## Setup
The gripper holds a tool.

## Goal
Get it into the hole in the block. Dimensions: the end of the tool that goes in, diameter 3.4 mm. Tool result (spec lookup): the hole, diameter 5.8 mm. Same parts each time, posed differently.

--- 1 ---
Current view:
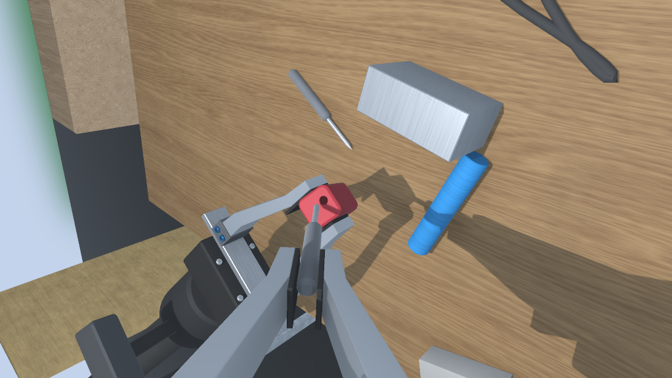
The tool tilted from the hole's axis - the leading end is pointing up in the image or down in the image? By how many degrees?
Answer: Up, 20°

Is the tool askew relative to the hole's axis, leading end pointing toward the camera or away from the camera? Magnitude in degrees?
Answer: Away, 16°

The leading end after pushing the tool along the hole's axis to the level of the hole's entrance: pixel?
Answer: [318, 203]

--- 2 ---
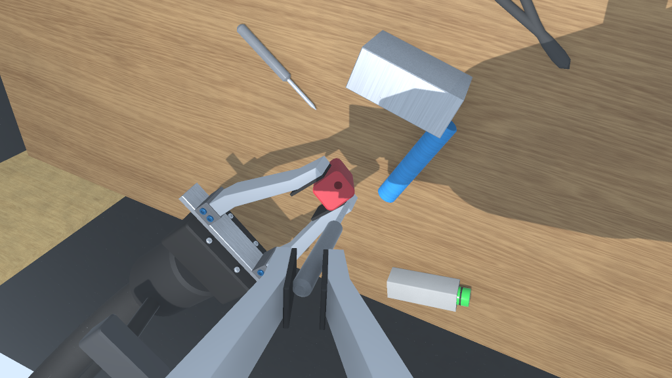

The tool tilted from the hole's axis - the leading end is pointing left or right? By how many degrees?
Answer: Right, 14°

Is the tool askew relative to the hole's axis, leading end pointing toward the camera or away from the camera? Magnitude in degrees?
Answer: Toward, 1°

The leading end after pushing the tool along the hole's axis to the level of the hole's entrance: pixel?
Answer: [348, 186]

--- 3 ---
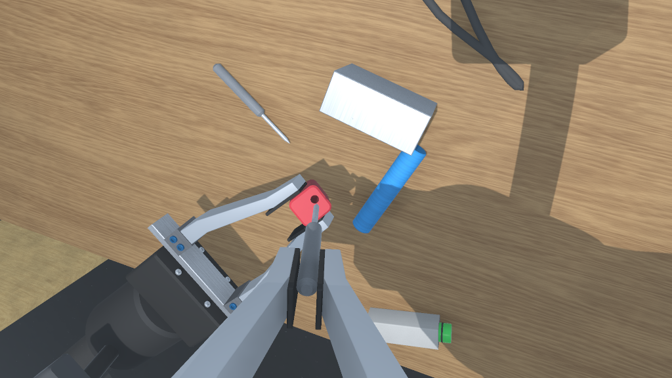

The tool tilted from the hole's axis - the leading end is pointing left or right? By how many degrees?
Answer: Right, 4°

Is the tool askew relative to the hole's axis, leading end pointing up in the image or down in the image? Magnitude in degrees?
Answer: Up, 11°

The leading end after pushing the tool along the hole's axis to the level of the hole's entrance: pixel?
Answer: [315, 197]

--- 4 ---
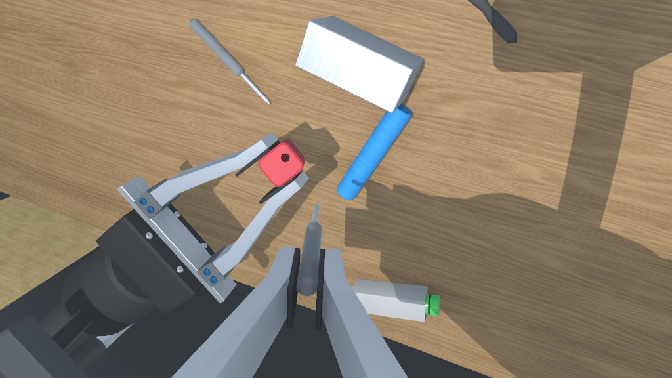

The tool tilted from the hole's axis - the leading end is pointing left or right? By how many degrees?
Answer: Right, 3°

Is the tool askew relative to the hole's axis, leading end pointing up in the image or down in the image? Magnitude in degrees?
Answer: Up, 9°

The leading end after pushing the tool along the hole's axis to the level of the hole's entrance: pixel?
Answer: [316, 200]

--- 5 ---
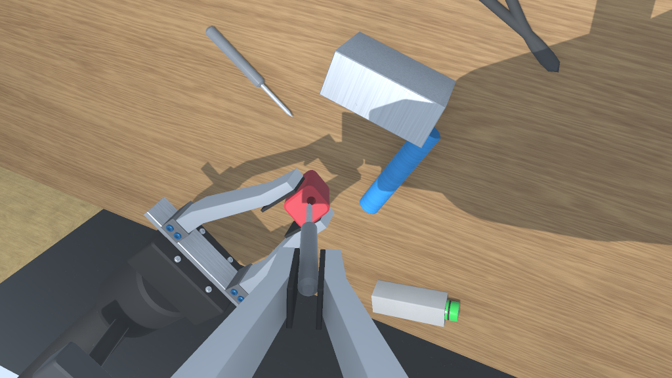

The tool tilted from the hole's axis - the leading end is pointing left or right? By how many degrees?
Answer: Left, 2°

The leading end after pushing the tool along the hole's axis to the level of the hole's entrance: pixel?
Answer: [309, 202]

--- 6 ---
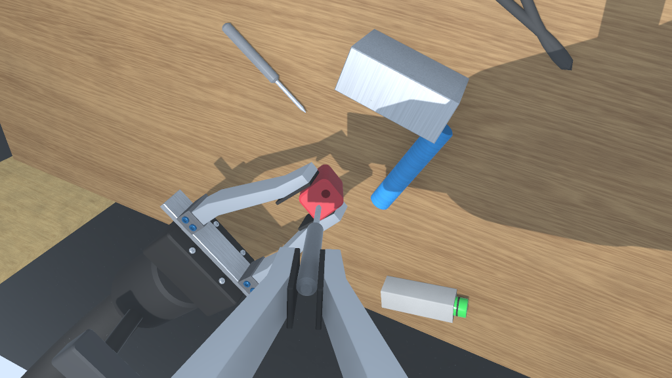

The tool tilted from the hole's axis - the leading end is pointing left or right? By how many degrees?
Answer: Right, 1°

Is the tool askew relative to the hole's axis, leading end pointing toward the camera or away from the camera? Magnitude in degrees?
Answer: 0°

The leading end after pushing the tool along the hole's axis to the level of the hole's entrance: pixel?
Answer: [319, 199]

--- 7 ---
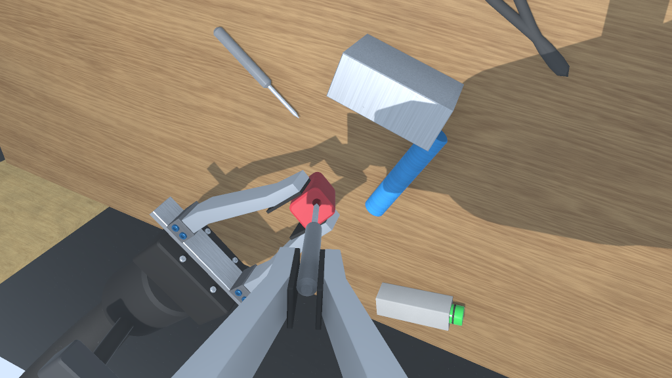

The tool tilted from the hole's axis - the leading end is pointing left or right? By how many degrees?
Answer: 0°

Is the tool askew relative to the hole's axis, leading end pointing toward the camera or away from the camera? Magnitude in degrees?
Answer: 0°

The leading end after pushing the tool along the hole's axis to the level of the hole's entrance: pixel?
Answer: [316, 202]

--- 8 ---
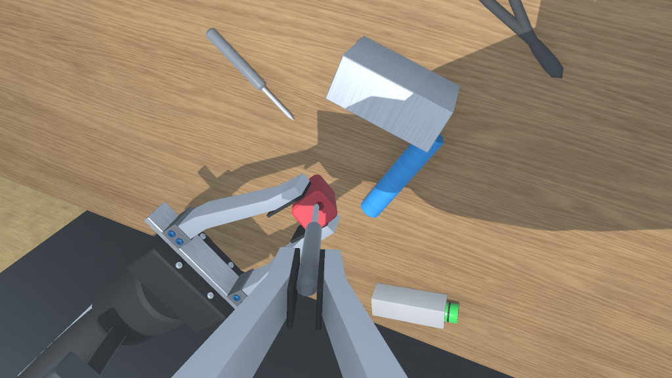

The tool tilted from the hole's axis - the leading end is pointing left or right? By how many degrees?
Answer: Right, 3°

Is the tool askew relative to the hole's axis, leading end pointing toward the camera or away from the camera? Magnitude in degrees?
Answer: 0°

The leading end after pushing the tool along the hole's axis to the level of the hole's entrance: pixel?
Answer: [316, 203]
